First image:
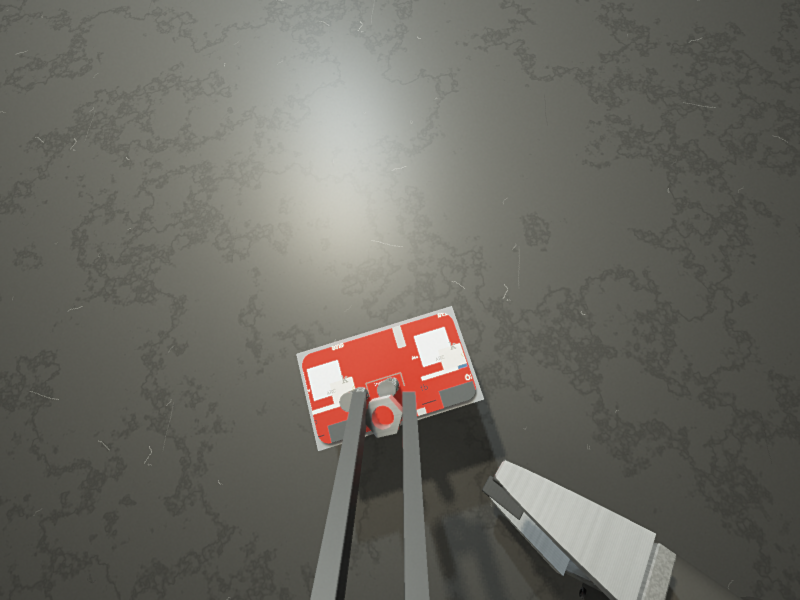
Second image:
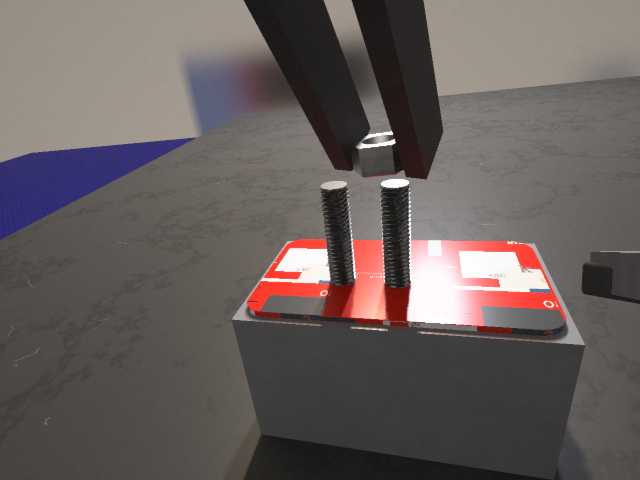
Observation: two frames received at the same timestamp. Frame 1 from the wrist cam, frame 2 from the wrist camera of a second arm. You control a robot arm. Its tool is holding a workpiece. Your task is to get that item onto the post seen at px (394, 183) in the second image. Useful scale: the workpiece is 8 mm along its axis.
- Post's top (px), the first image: (386, 390)
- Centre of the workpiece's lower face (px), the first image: (385, 413)
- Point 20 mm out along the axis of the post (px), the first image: (382, 393)
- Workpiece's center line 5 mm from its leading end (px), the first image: (384, 415)
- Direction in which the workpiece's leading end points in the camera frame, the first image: [0.12, 0.16, 0.98]
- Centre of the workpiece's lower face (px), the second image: (383, 167)
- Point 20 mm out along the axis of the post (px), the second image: (392, 120)
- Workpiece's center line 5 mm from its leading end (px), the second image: (381, 151)
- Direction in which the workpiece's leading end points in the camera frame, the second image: [0.20, 0.88, 0.43]
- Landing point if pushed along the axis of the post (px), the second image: (384, 193)
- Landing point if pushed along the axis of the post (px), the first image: (387, 410)
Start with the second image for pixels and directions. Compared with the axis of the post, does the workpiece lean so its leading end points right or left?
Right
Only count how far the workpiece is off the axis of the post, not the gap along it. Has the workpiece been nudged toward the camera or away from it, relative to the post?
Toward it
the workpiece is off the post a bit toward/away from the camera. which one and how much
toward, 10 mm
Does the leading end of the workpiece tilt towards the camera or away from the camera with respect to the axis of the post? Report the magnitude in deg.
Away, 1 deg
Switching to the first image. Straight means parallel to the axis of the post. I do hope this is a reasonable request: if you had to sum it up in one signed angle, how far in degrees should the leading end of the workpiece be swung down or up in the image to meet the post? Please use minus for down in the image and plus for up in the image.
-3°
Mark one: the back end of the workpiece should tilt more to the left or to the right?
right
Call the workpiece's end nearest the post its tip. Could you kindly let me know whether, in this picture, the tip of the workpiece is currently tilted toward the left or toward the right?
The tip is tilted toward the right.
